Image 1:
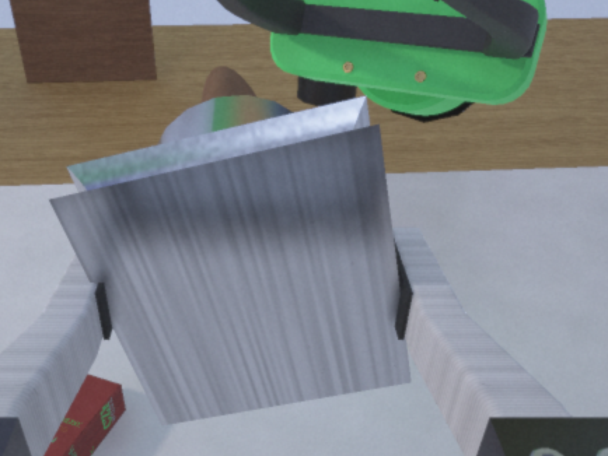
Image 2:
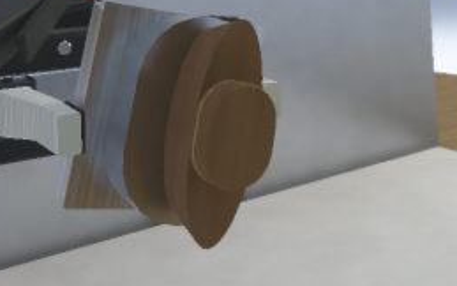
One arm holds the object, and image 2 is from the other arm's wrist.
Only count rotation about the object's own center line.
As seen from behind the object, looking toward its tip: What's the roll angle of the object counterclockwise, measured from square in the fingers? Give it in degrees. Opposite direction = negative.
14
